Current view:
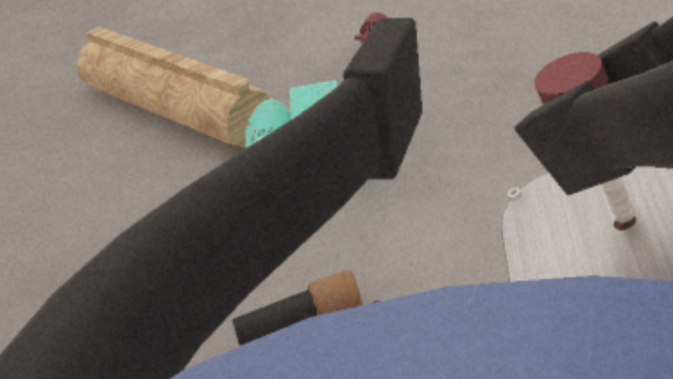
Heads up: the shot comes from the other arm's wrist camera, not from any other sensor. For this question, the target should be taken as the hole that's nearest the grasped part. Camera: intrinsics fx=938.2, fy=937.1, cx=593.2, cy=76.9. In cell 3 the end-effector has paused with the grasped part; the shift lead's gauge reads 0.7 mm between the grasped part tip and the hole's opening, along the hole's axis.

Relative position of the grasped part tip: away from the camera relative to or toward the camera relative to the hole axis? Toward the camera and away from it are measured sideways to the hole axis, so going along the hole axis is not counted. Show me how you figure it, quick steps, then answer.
Tip at (625, 214), hole at (624, 222)
Gap along the axis ≈ 0.7 mm
Pushed straight in, it lands at (626, 216)
Its miss has a component of 4.4 px away from the camera
Scale that way ≈ 2.5 px/mm
Offset = 4.4 / 2.5 = 1.8 mm
So: away
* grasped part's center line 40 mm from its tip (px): (573, 87)
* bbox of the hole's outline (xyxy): [613, 213, 636, 230]
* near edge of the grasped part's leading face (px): (627, 221)
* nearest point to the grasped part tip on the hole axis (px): (623, 219)
